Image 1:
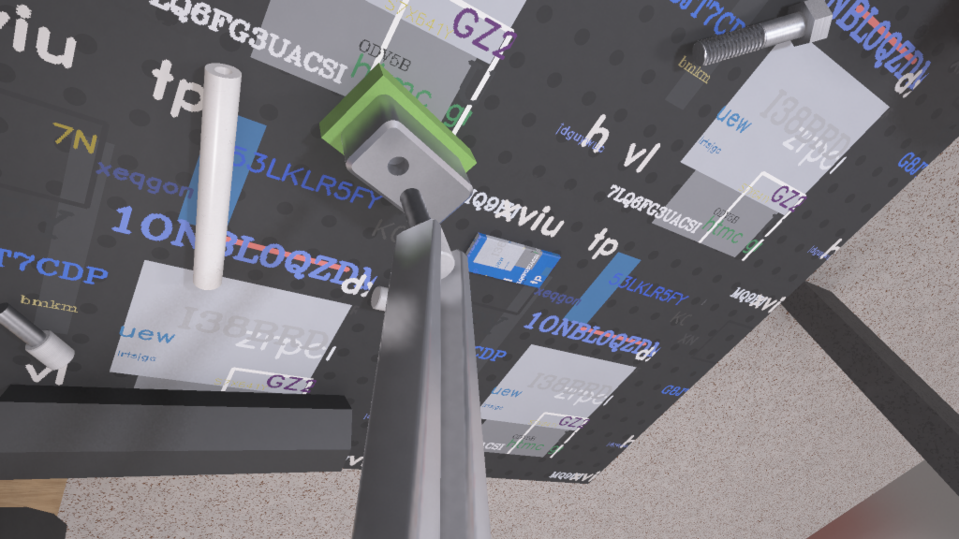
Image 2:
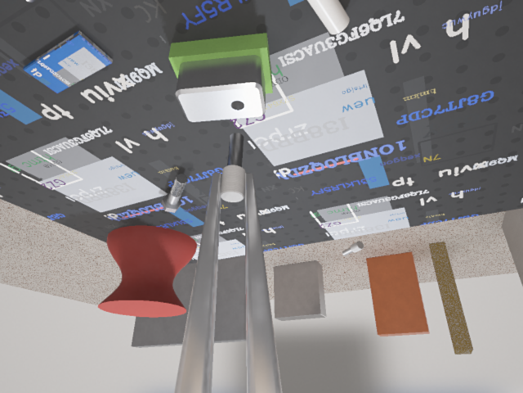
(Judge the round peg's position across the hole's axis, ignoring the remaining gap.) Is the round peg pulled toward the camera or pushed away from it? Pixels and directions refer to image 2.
pushed
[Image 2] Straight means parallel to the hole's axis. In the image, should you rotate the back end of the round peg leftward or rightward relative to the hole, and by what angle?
Rightward, 2°
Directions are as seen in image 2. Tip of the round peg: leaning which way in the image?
Right
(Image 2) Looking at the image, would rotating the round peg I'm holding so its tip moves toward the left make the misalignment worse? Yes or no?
No
